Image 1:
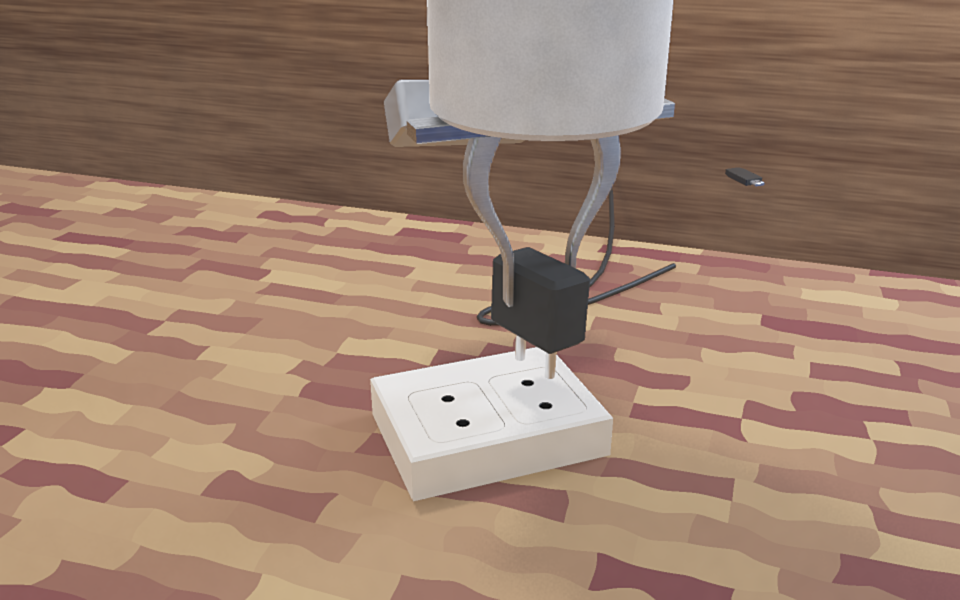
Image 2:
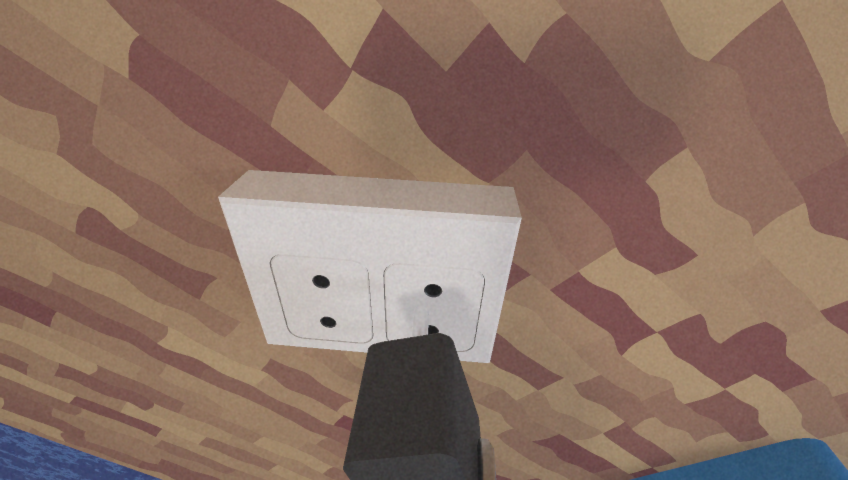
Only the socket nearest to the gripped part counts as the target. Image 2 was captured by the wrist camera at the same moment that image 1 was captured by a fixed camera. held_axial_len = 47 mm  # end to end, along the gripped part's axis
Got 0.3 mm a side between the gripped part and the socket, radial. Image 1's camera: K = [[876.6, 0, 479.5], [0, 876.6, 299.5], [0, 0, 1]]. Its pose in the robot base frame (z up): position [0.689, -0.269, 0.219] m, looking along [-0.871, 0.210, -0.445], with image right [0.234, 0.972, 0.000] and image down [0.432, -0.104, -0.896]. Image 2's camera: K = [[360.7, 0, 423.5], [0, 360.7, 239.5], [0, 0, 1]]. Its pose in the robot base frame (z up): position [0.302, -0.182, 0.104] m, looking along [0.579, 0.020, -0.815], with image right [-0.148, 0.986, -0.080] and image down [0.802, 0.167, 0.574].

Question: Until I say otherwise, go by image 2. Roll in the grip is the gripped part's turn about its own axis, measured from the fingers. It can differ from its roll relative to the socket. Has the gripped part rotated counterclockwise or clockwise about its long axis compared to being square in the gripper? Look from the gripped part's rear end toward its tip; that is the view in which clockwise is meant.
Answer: Counterclockwise
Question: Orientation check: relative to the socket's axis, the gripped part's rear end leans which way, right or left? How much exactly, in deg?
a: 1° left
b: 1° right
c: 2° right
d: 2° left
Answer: c
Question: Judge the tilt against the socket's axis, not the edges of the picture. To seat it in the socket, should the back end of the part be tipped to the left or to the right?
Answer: left
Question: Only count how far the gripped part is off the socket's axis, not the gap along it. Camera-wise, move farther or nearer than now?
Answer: Farther
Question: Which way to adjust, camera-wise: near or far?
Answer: Far.
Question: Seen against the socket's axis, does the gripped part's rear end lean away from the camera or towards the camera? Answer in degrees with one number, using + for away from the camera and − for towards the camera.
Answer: -1
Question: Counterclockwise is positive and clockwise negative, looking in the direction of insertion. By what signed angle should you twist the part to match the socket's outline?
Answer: -17°
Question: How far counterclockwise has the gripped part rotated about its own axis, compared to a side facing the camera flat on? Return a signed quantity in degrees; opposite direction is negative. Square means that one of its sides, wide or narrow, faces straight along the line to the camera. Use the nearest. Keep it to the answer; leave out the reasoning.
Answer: 16
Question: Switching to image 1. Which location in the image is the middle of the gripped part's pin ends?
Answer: (534, 368)
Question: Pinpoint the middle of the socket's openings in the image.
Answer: (536, 394)
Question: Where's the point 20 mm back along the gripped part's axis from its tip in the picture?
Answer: (537, 325)
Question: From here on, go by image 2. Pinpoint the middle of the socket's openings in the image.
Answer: (431, 311)
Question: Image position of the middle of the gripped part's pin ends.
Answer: (429, 332)
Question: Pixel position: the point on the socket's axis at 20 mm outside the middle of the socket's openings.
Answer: (427, 362)
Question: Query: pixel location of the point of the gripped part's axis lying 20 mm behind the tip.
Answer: (427, 392)
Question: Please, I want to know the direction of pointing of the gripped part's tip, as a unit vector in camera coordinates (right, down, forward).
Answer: [0.04, -0.56, 0.83]
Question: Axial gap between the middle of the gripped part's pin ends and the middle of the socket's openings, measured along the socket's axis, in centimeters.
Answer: 1.11 cm
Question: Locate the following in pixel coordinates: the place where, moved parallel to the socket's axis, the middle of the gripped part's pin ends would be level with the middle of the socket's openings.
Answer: (431, 306)
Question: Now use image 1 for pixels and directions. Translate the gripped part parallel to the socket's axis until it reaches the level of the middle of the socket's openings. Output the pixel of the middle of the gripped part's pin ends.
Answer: (533, 390)
